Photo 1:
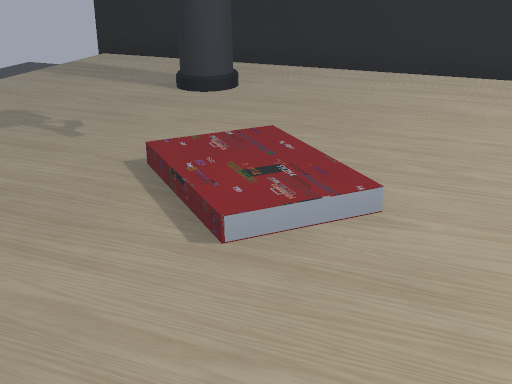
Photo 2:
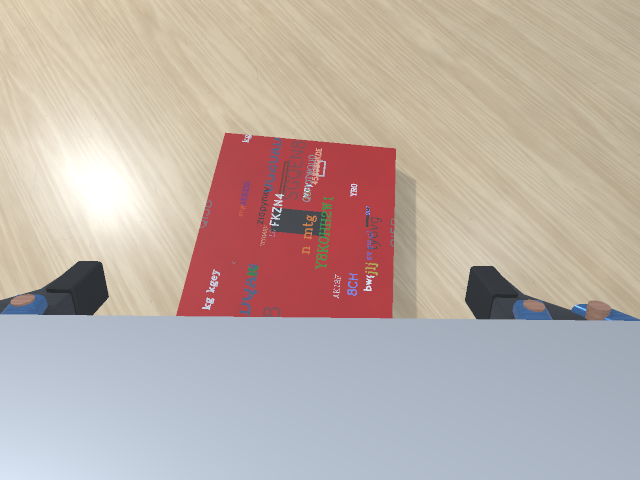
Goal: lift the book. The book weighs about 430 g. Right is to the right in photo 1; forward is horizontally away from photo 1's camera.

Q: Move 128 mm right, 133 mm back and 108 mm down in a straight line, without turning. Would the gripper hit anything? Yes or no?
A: No
